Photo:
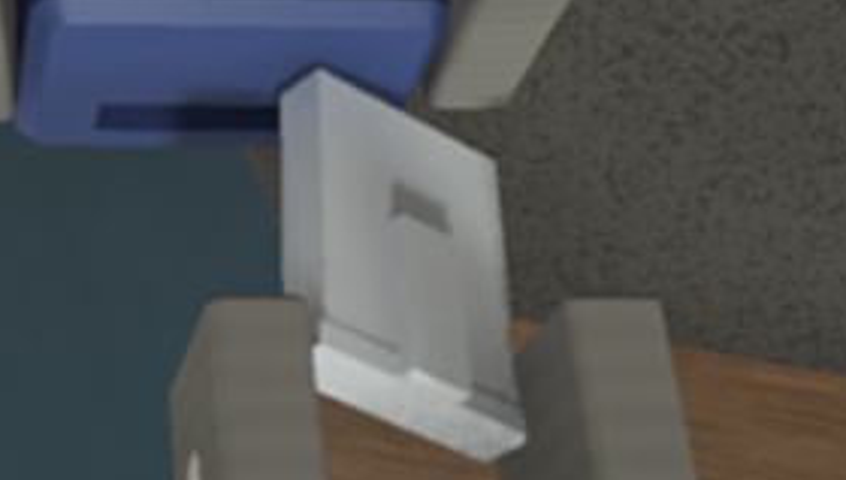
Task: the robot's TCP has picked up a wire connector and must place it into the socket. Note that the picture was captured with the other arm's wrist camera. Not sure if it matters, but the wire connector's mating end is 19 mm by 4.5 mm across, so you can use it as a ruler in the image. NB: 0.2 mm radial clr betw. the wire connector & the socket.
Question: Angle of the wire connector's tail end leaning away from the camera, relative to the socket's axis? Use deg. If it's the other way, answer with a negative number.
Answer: -11
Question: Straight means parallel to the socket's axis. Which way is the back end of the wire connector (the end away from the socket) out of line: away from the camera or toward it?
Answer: Toward it
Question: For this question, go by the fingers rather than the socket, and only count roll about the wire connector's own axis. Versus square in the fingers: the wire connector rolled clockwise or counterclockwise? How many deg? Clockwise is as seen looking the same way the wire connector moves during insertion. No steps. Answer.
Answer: clockwise, 31°
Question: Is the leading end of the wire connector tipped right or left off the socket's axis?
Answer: right
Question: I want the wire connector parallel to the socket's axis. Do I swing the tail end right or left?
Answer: right
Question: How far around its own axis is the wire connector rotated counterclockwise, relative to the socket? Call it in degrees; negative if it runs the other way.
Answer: -30
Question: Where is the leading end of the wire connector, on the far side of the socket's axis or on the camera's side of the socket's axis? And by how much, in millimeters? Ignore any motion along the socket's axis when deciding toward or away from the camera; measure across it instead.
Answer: camera's side, 1 mm
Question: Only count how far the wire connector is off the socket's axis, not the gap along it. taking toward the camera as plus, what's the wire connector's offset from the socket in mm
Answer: +1 mm
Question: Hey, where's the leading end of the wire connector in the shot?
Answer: (389, 126)
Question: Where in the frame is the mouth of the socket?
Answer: (212, 118)
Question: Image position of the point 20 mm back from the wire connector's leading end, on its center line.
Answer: (402, 345)
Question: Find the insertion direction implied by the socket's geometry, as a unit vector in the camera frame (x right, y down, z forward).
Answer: [-0.04, -0.85, 0.52]
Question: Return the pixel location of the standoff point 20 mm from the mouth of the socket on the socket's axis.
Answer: (231, 351)
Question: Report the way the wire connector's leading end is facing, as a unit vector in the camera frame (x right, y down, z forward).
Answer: [0.05, -0.75, 0.66]
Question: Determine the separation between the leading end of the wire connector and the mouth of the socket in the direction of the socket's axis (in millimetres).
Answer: 3 mm
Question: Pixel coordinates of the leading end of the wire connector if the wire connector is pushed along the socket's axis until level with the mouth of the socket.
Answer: (385, 95)
